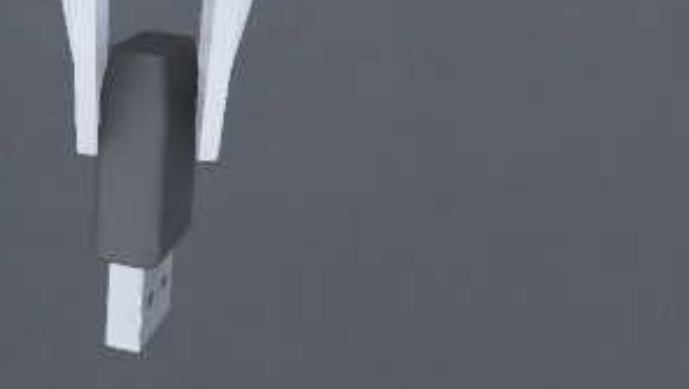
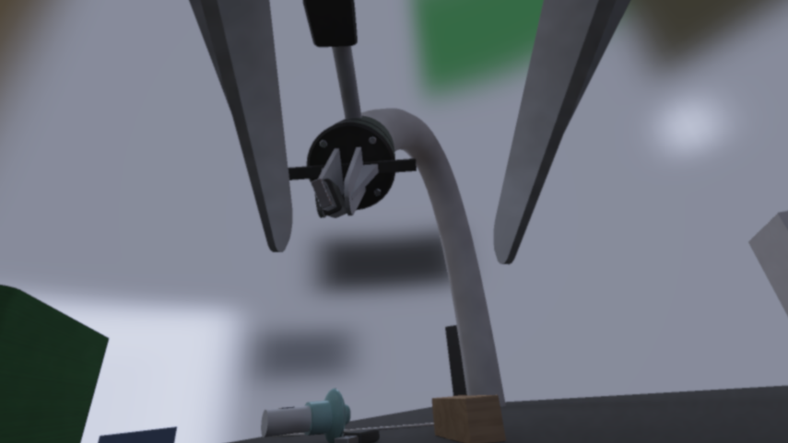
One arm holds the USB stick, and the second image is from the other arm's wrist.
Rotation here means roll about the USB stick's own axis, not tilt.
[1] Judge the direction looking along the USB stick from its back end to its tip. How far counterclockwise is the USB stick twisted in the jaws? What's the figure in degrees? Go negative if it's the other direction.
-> -19
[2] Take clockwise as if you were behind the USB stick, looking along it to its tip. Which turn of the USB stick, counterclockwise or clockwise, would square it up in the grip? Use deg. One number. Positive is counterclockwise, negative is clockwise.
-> 19
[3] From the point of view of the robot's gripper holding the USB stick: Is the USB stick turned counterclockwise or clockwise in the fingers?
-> Clockwise
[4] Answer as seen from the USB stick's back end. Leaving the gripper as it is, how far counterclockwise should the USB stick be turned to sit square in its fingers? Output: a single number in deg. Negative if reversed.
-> 19
